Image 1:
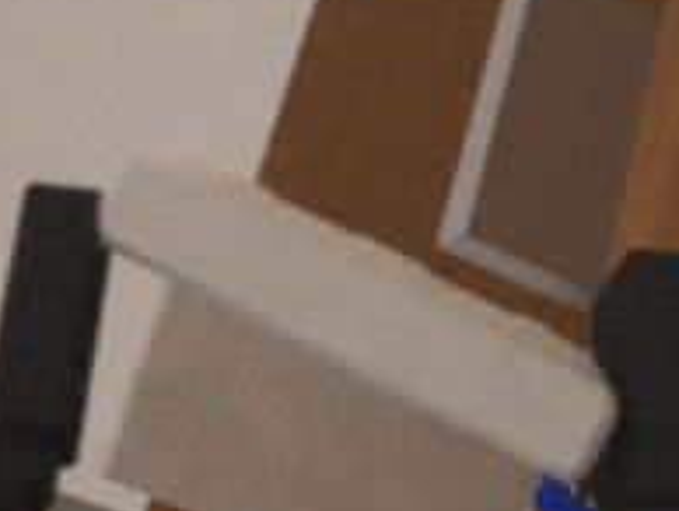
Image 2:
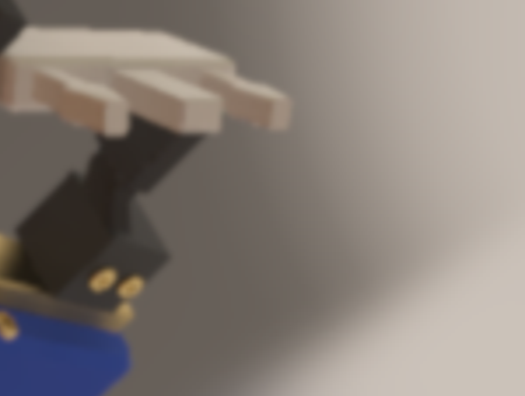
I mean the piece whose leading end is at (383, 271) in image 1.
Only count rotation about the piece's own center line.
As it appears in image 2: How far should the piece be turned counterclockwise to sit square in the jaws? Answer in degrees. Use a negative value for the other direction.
-19.5

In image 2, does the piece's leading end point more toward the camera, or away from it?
toward

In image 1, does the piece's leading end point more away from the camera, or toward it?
away
